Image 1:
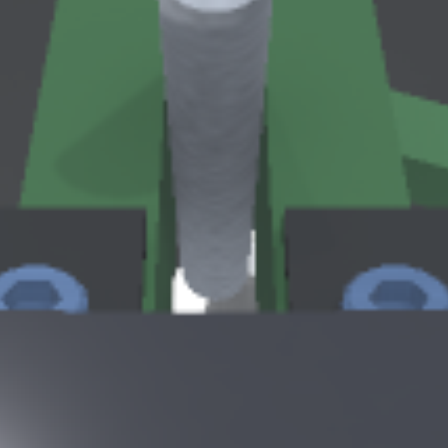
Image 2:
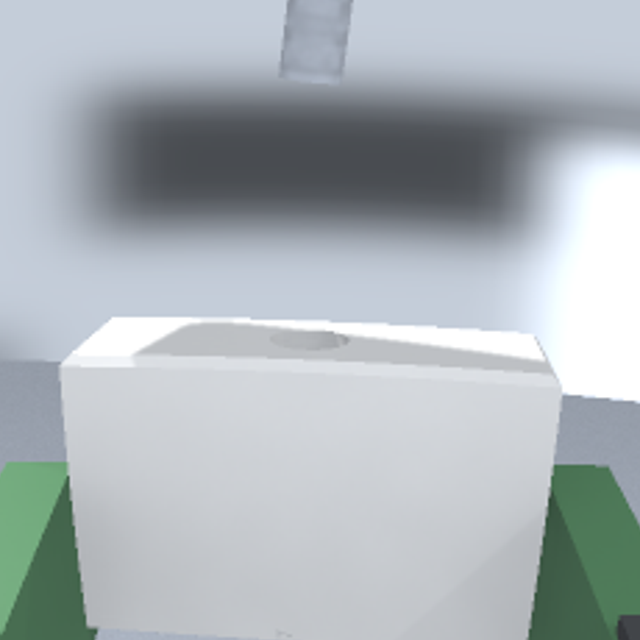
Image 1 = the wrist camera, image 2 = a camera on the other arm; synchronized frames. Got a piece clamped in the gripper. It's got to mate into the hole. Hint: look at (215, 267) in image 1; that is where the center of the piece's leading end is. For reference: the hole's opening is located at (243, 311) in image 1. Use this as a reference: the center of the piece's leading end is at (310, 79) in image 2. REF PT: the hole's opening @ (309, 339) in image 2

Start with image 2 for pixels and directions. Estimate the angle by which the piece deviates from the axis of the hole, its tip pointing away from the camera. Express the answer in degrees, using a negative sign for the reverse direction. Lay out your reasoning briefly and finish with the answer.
If it were straight, the piece would be seen about 91° from end-on
It's seen about 84° from end-on
Its back end leans 91 - 84 = 7° toward the camera, so its tip points away from the camera
=> 7

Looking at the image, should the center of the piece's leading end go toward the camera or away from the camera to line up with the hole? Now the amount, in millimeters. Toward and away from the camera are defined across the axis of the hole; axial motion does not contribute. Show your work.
Tip at (310, 79), hole at (309, 339)
Gap along the axis ≈ 24.1 mm
Pushed straight in, it lands at (304, 340)
Its miss has a component of 1.6 px toward the camera
Scale that way ≈ 2.79 px/mm
Offset = 1.6 / 2.79 = 0.6 mm
=> Away, 0.6 mm

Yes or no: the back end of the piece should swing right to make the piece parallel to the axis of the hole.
No
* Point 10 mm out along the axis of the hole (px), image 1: (230, 292)
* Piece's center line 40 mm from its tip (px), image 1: (215, 80)
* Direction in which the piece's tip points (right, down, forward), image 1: [-0.04, 0.36, 0.93]
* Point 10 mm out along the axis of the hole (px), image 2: (311, 233)
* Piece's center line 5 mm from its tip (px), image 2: (317, 24)
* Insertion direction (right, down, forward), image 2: [-0.03, 0.88, 0.47]
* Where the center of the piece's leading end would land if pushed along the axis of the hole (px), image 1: (247, 316)

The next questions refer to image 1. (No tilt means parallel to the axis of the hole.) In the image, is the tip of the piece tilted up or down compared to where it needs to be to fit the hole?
down
